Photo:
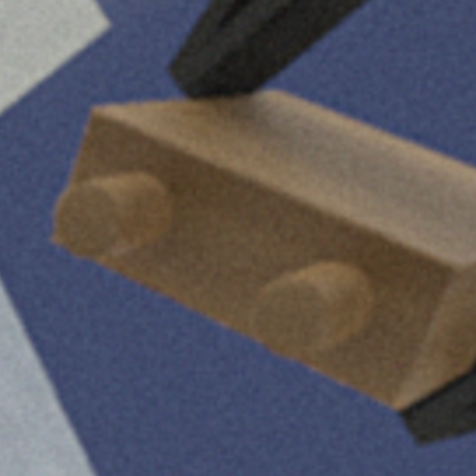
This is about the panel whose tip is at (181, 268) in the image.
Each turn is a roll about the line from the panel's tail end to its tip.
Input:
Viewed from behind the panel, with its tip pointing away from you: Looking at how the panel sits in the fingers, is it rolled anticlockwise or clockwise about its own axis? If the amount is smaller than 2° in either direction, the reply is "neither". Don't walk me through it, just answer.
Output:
Clockwise
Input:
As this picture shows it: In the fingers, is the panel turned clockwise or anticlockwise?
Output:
Anticlockwise
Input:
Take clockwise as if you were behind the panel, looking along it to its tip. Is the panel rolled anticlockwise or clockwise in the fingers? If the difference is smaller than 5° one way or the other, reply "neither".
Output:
Clockwise
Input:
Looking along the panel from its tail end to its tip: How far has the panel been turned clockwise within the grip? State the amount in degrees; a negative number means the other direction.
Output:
+32
